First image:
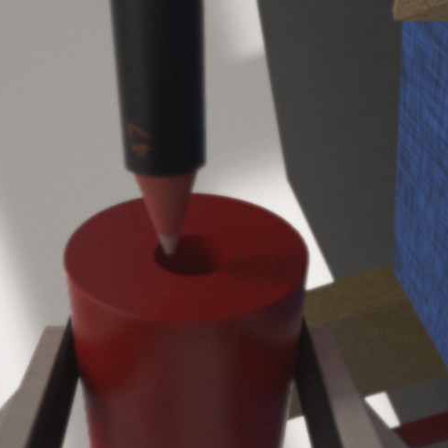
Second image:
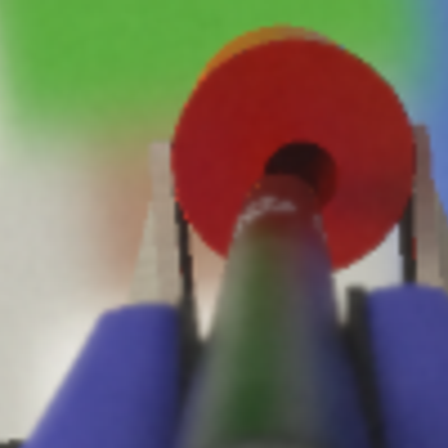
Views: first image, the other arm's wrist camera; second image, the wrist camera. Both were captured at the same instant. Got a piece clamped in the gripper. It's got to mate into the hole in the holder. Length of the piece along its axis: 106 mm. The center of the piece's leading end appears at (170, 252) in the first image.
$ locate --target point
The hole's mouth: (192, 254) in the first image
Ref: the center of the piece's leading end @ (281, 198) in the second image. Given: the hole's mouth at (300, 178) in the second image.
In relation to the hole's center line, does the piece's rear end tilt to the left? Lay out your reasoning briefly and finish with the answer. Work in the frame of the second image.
Leading end at (281, 198)
50 mm back along its center line: (278, 285)
If it were straight, that would be at (299, 321)
The difference has a component of 21.9 px to the left
At about 12.07 px/mm, that's 21.9 / 12.07 = 1.8 mm
Its rear end leans asin(1.8 / 50) = 2° that way, so its leading end points to the right
Answer: yes
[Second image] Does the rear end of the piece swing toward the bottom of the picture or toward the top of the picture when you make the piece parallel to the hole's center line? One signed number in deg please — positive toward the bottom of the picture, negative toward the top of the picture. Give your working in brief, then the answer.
Leading end at (281, 198)
50 mm back along its center line: (278, 285)
If it were straight, that would be at (299, 321)
The difference has a component of 34.7 px toward the top of the picture
At about 11.53 px/mm, that's 34.7 / 11.53 = 3.0 mm
Its rear end leans asin(3.0 / 50) = 3° that way, so its leading end points toward the bottom of the picture
Answer: 3
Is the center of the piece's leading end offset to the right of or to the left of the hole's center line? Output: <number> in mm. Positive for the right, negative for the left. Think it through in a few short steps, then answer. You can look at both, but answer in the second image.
Leading end at (281, 198), hole at (300, 178)
Gap along the axis ≈ 1.6 mm
Pushed straight in, it lands at (280, 196)
Its miss has a component of 19.7 px to the left
Scale that way ≈ 7.65 px/mm
Offset = 19.7 / 7.65 = 2.6 mm
Answer: -2.6
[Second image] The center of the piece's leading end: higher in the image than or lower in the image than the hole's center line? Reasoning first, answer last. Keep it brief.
Leading end at (281, 198), hole at (300, 178)
Gap along the axis ≈ 1.6 mm
Pushed straight in, it lands at (280, 196)
Its miss has a component of 17.7 px toward the bottom of the picture
Scale that way ≈ 7.49 px/mm
Offset = 17.7 / 7.49 = 2.4 mm
Answer: lower
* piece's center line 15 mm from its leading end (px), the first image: (163, 133)
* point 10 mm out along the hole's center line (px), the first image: (192, 182)
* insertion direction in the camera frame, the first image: [0.00, 0.84, 0.55]
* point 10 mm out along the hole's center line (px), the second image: (304, 193)
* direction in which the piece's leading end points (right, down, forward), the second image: [0.05, -0.27, 0.96]
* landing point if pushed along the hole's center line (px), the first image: (170, 263)
